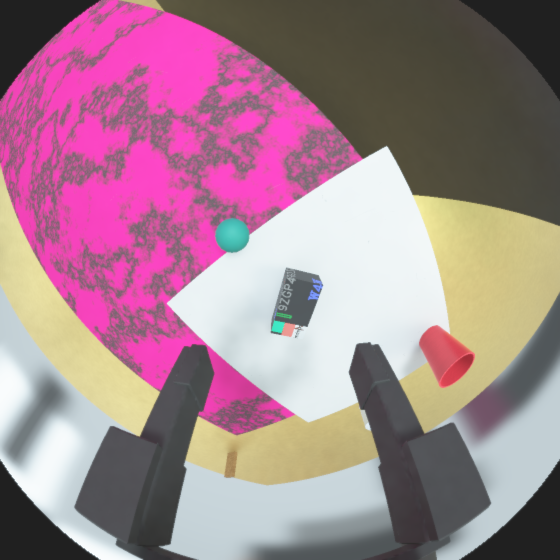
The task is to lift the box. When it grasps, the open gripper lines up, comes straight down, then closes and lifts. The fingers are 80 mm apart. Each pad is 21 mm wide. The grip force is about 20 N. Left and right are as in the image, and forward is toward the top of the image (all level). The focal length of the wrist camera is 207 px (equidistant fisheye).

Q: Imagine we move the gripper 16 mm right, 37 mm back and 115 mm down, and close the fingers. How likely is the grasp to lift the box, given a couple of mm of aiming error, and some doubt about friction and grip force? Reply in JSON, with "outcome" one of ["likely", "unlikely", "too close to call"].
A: {"outcome": "likely"}

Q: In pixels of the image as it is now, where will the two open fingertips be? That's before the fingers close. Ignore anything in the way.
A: [259, 310] and [330, 309]

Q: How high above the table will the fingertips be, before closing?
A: 24 mm

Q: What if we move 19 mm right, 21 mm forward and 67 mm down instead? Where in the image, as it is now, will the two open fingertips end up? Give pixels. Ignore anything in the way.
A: [253, 279] and [354, 278]

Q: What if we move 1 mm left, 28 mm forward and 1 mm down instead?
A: [198, 319] and [359, 317]
